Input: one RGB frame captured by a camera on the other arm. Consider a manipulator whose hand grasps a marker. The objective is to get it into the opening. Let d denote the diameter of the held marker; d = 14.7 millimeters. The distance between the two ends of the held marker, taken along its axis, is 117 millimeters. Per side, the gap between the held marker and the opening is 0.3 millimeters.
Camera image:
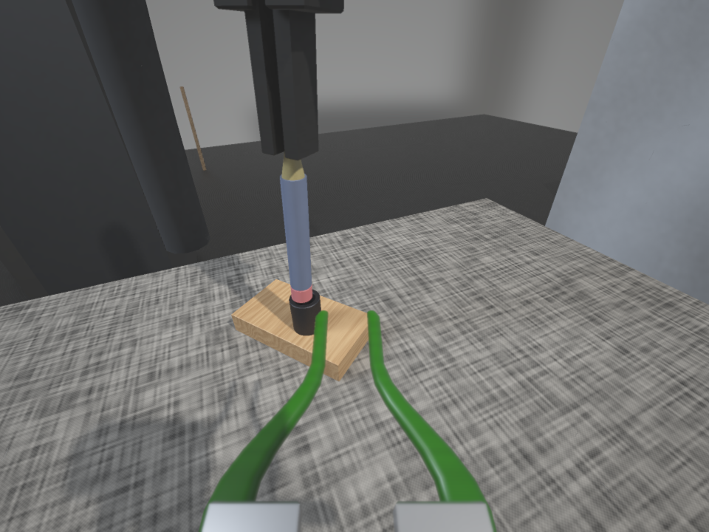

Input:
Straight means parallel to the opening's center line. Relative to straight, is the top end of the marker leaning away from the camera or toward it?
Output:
It leans 2.2 degrees toward the camera.
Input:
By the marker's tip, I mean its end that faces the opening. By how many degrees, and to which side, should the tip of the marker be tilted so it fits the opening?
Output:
2.8° to the right
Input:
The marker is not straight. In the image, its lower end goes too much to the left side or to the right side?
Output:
left
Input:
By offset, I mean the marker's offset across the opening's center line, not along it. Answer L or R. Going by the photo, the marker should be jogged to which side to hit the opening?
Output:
R
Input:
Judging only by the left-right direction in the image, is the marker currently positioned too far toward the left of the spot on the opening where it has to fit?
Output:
Yes
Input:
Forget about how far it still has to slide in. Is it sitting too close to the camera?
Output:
Yes
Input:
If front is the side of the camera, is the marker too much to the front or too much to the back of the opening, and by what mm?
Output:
Too much to the front, 4.2 mm.
